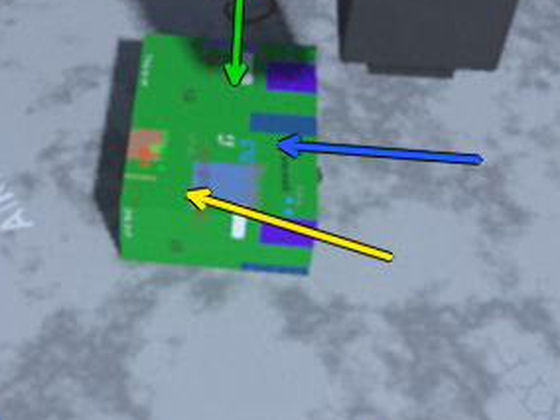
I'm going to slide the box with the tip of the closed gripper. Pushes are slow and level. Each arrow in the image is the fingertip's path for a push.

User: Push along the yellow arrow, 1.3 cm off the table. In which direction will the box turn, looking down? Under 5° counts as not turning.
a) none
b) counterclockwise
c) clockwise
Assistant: c
